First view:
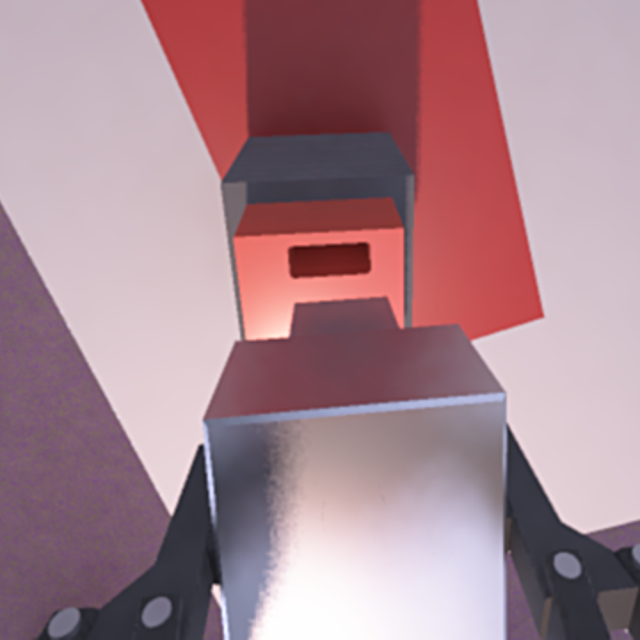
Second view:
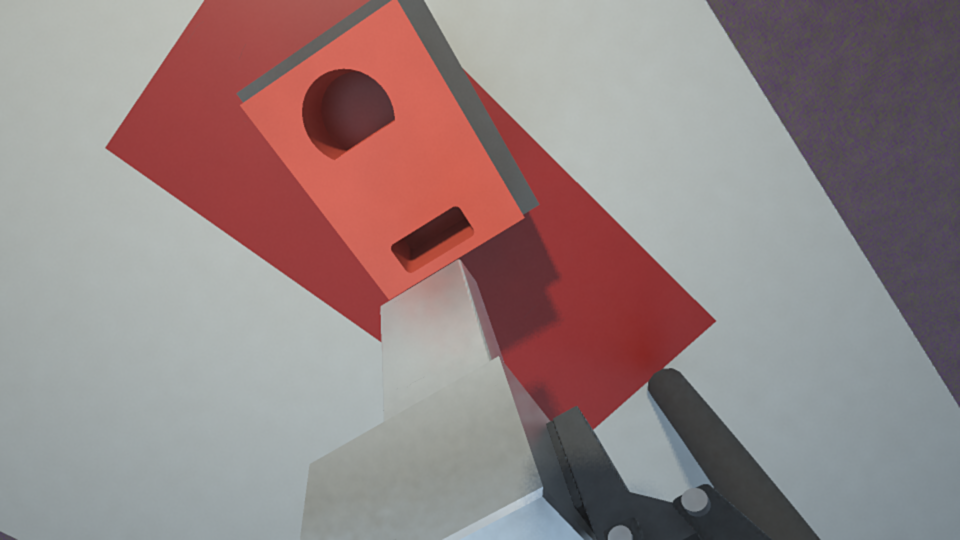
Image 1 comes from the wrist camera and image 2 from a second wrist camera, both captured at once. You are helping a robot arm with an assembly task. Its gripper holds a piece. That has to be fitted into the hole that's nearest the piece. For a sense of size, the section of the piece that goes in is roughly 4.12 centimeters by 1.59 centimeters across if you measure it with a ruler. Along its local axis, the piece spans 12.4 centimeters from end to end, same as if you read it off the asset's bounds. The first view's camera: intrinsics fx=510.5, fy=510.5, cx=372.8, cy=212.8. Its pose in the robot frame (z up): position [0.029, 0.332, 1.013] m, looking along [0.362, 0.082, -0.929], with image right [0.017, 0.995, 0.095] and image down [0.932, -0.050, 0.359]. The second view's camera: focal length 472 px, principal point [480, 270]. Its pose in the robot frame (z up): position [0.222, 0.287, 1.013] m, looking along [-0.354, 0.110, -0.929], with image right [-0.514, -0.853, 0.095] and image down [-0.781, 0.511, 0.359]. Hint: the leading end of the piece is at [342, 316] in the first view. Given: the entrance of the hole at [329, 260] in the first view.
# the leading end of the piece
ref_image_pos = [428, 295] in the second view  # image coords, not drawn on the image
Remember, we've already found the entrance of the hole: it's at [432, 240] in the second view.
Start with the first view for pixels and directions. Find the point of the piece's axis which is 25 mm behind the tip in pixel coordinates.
[344, 340]
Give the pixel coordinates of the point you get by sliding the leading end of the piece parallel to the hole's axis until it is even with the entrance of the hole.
[337, 254]
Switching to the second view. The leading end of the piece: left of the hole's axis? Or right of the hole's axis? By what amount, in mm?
Left, 1.7 mm
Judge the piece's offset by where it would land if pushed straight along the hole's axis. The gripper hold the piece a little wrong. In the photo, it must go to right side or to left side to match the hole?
Right side
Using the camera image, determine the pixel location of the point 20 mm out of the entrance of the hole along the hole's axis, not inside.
[432, 251]
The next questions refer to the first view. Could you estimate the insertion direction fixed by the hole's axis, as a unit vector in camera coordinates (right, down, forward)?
[-0.09, -0.36, 0.93]
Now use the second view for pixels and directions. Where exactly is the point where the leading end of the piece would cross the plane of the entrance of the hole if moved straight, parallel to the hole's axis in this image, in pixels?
[429, 249]
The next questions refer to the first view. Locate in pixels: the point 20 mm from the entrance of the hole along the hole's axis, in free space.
[330, 277]
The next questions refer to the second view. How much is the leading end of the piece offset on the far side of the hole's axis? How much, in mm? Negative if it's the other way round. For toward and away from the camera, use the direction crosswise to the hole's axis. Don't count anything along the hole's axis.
5.5
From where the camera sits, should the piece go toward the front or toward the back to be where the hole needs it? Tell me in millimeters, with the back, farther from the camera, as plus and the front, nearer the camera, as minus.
-5.5 mm
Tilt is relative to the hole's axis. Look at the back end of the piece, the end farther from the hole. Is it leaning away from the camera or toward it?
Away
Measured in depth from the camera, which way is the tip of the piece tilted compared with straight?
Toward the camera
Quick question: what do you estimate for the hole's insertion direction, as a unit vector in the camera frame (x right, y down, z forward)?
[-0.09, -0.36, 0.93]
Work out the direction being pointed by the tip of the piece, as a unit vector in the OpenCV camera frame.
[-0.19, -0.51, 0.84]
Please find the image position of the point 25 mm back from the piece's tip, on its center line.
[435, 330]
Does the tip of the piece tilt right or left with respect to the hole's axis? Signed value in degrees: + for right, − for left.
-6
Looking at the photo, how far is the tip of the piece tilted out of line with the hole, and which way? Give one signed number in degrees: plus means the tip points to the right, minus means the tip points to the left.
-6°
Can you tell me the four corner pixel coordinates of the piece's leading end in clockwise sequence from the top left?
[379, 307], [459, 258], [477, 283], [400, 329]
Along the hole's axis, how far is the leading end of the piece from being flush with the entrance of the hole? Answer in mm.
63.2 mm
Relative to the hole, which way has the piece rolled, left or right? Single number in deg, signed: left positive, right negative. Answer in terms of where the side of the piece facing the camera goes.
0
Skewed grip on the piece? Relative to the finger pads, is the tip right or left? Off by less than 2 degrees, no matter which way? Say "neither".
neither
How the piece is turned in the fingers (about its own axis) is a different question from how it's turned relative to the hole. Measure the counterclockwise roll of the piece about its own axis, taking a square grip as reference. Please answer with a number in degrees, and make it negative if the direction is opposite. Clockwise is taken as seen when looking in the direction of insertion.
0
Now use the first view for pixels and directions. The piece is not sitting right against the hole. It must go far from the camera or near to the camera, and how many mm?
Far from the camera, by 3.7 mm.
